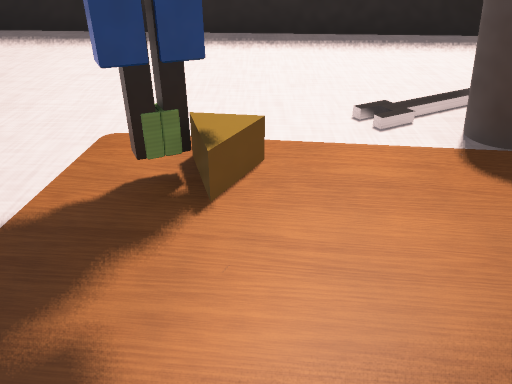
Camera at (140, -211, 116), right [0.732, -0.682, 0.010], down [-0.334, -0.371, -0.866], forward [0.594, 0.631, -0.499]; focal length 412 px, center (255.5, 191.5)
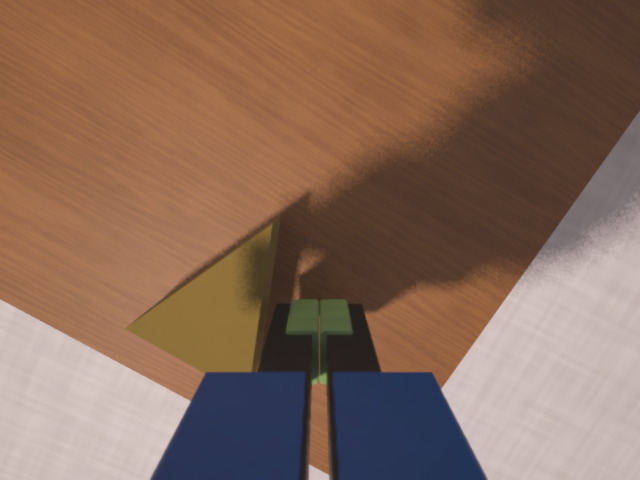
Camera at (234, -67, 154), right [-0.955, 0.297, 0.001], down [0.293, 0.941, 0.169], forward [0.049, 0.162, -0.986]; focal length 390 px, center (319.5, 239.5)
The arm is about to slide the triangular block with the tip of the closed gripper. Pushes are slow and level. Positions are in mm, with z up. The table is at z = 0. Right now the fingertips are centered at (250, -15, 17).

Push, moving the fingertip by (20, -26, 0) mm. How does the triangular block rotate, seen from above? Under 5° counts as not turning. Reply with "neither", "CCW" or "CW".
CCW

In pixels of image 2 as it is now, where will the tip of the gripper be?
(244, 272)

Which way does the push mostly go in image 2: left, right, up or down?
left

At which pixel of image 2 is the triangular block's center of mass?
(225, 304)

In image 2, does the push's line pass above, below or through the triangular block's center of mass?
Above it

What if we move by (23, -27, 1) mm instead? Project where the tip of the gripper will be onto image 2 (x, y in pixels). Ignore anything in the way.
(235, 273)

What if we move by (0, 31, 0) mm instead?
(343, 395)

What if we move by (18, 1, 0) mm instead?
(273, 339)
